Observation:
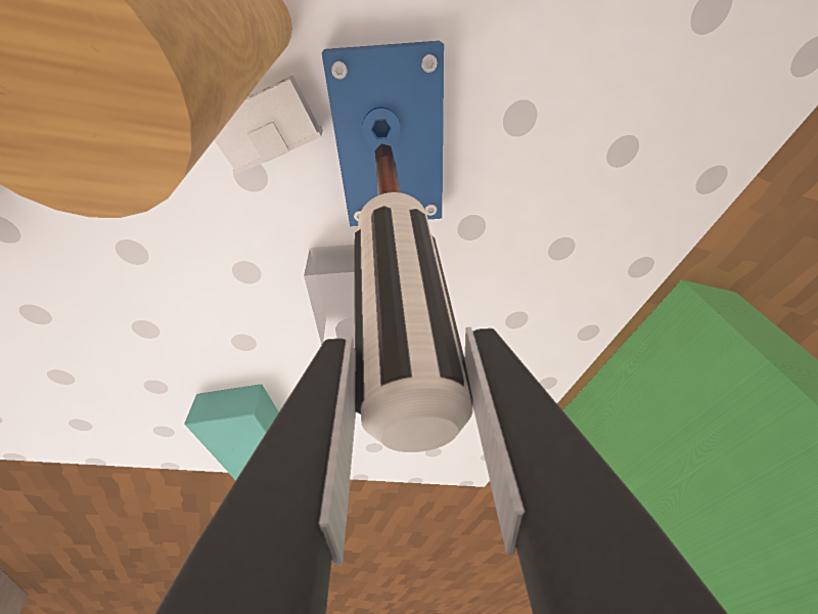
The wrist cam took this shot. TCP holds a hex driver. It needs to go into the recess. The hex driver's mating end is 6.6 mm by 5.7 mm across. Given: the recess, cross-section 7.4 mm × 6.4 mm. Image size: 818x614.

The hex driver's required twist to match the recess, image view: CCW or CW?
CCW
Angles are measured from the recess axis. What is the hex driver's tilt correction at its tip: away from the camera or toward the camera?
The tip needs 6° away from the camera.
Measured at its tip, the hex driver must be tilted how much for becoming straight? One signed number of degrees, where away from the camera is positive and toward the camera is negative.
+6°
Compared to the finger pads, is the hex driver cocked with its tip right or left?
left
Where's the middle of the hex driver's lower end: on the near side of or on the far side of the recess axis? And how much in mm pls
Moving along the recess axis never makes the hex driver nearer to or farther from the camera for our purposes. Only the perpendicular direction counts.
0 mm
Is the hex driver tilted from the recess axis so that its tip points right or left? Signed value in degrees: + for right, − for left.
0
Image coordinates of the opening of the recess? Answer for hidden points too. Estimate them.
x=381, y=129
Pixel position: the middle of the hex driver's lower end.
x=384, y=152
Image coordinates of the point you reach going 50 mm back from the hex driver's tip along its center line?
x=395, y=240
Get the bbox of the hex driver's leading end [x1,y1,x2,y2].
[375, 143, 393, 160]
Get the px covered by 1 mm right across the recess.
2.5
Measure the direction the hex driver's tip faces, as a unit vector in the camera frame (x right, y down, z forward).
[-0.09, -0.72, 0.69]
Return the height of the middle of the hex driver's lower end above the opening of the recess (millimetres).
26 mm
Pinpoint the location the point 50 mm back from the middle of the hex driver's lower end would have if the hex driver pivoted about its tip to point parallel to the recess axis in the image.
x=392, y=221
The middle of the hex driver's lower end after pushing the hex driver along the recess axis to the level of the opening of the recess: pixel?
x=381, y=130
